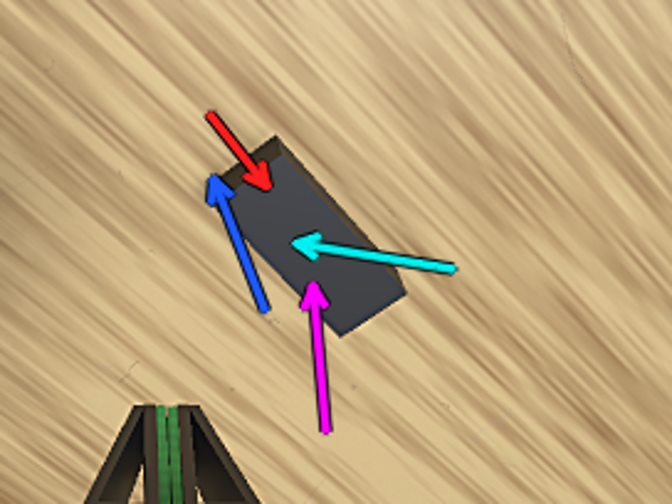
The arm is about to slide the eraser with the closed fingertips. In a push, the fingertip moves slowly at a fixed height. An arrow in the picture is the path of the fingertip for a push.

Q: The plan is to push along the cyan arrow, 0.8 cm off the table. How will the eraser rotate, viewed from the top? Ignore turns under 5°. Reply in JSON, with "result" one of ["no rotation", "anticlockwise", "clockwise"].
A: {"result": "clockwise"}
